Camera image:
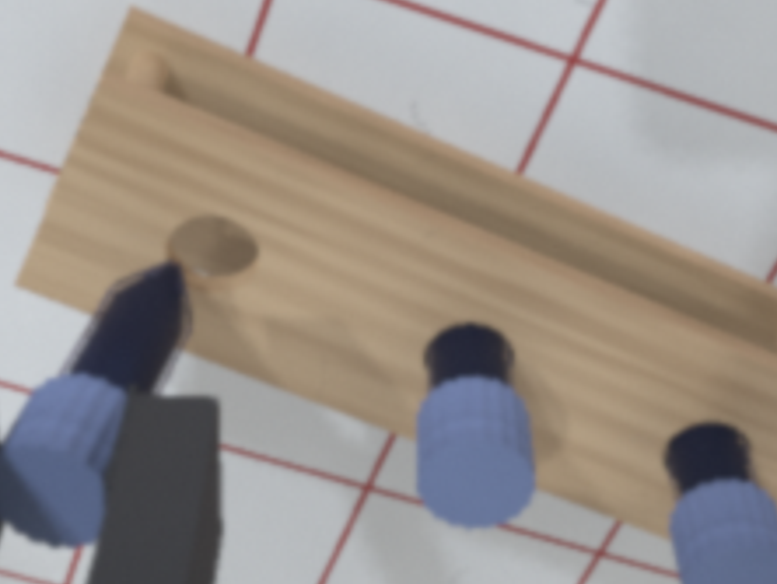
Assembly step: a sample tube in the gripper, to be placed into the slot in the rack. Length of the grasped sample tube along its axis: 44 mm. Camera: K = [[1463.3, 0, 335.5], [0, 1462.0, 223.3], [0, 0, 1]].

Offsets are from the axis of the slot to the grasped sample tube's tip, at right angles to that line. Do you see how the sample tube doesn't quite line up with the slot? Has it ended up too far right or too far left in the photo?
It's ended up too far left.

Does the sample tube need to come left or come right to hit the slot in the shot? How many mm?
Right, 4.6 mm

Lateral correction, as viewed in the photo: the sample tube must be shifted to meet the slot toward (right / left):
Right

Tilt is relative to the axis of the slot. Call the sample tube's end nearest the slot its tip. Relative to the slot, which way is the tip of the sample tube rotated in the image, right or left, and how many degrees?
Right, 9 degrees

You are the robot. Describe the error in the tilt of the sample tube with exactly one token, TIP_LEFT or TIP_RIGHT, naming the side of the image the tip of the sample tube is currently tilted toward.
TIP_RIGHT

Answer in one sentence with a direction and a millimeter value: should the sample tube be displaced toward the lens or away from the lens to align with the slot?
It should be displaced 2.3 mm toward the lens.
